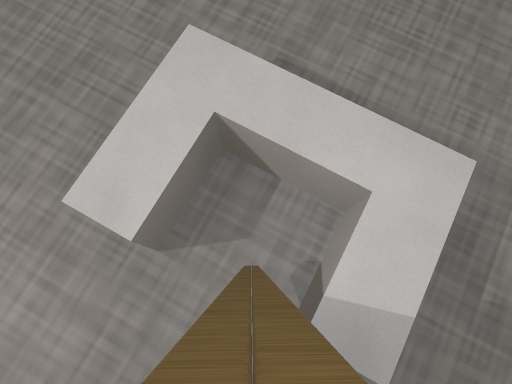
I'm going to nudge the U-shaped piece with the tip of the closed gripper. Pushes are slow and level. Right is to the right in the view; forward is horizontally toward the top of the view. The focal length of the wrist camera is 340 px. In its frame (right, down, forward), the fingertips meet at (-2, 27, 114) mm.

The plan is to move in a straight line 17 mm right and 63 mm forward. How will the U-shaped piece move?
It slides along with almost no turn.

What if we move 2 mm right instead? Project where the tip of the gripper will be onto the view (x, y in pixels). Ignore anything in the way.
(257, 273)
